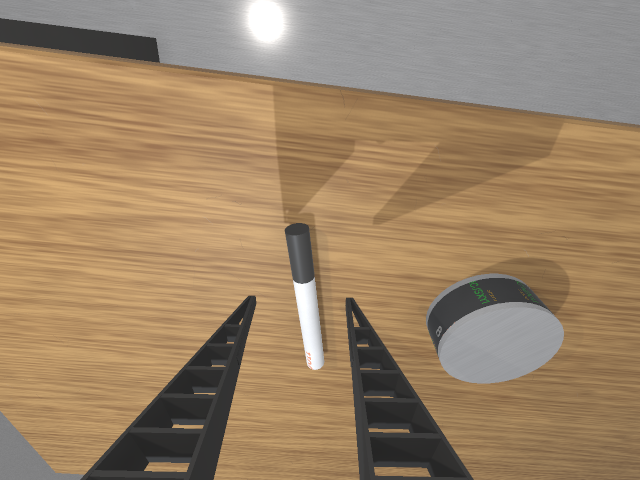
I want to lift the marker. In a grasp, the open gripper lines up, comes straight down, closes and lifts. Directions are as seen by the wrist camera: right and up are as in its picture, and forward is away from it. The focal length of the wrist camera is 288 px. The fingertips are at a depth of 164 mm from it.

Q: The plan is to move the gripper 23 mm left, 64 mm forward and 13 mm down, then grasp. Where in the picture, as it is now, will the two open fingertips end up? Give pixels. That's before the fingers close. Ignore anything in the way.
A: (245, 299) and (309, 300)

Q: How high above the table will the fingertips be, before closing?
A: 4 mm

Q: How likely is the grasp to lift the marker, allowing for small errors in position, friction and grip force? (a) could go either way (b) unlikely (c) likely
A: b

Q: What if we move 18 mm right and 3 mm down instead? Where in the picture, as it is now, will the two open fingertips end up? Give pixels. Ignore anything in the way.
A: (287, 305) and (377, 307)

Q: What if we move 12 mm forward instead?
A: (260, 295) and (343, 297)

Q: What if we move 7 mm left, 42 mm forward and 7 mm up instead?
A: (259, 277) and (331, 278)
